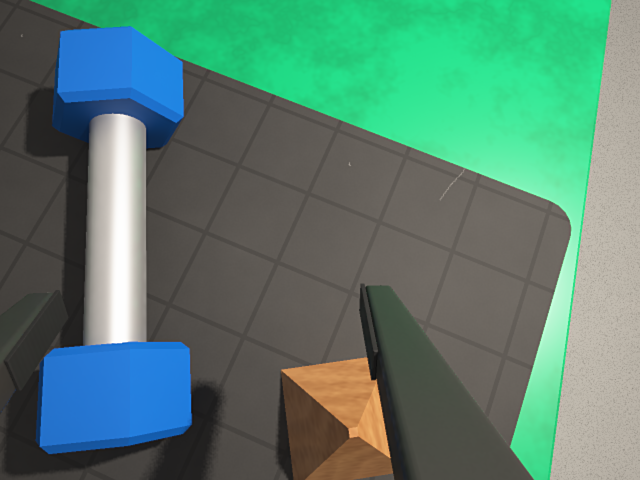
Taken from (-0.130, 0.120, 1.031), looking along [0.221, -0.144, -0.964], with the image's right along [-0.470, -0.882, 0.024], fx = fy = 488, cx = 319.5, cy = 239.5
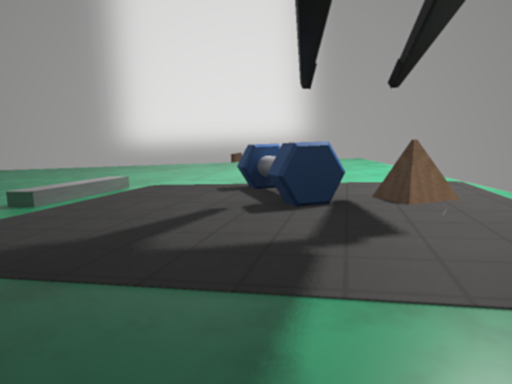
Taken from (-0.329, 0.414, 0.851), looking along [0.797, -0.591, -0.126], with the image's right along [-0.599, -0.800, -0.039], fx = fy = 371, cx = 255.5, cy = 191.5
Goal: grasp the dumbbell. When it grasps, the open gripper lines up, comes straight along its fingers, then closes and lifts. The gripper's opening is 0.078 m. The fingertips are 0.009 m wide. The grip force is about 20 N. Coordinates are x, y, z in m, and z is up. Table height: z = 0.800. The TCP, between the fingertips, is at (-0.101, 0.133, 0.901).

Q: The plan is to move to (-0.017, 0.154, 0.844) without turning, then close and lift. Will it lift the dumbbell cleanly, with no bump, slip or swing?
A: No.

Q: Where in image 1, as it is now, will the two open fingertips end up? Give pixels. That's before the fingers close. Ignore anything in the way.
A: (10, 163) and (201, 161)
